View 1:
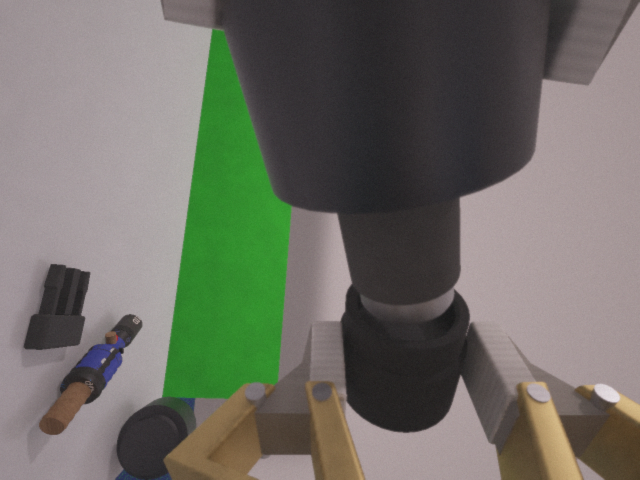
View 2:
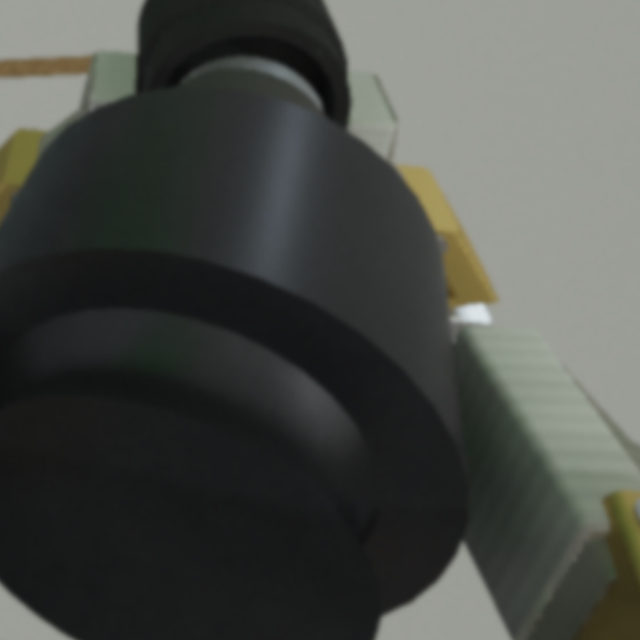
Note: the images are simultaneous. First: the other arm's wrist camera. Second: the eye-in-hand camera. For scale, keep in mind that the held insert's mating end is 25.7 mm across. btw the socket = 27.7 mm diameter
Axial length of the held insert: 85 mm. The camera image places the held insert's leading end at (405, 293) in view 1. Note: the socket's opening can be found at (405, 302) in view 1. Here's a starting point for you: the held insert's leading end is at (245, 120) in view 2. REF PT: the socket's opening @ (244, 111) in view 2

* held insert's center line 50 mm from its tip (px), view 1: (385, 113)
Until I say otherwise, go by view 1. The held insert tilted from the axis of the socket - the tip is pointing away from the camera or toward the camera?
away
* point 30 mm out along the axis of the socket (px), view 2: (265, 214)
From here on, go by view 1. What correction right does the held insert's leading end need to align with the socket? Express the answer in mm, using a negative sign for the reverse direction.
+0.3
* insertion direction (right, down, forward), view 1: [0.01, 0.87, 0.49]
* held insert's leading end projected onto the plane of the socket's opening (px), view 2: (243, 110)
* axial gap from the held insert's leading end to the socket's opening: 3.1 mm
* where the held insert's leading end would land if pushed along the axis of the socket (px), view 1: (404, 302)
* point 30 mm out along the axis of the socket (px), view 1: (419, 207)
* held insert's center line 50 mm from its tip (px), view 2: (200, 312)
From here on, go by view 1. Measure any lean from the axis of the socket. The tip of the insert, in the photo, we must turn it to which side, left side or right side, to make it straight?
left
